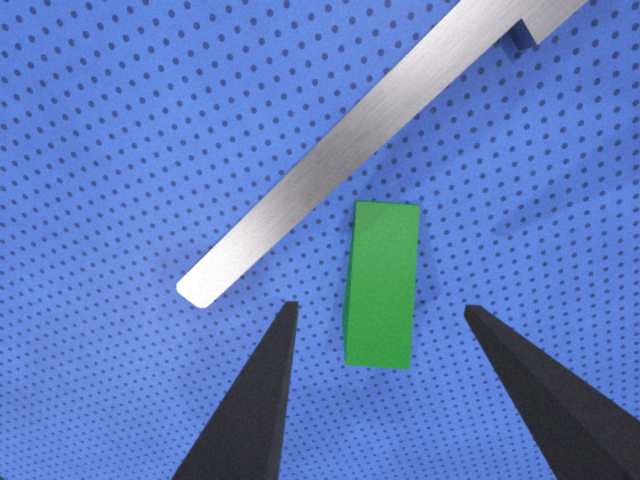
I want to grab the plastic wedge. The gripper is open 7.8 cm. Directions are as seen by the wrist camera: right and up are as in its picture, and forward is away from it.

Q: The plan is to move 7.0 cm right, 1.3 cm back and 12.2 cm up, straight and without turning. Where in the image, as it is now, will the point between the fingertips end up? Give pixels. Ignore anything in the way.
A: (552, 30)

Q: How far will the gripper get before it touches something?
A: About 10.9 cm

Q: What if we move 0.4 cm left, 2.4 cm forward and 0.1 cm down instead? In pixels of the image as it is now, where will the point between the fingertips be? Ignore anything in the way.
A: (364, 299)

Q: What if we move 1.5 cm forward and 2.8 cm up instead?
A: (375, 248)
